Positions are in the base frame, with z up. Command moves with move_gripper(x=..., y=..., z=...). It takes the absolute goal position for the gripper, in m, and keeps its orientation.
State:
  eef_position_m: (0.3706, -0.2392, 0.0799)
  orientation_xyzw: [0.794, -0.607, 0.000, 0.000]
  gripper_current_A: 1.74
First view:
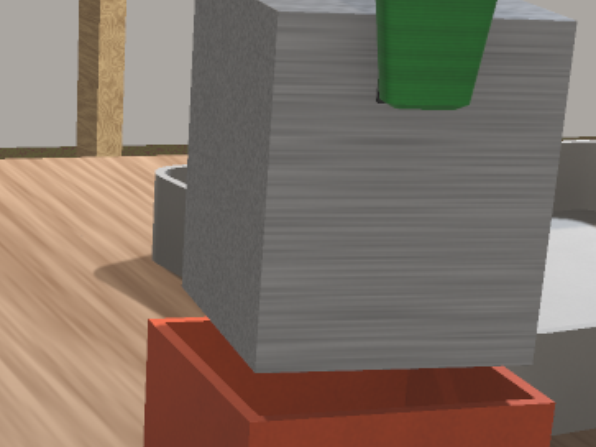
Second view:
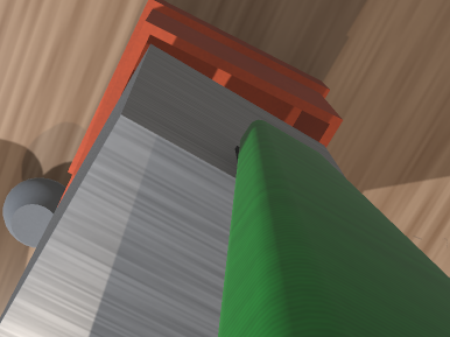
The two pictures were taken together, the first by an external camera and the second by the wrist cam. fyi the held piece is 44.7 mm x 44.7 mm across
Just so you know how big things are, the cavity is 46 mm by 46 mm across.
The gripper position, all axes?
(0.3706, -0.2392, 0.0799)
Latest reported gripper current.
1.74 A
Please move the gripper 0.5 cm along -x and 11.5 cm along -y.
move_gripper(x=0.3656, y=-0.3542, z=0.0799)
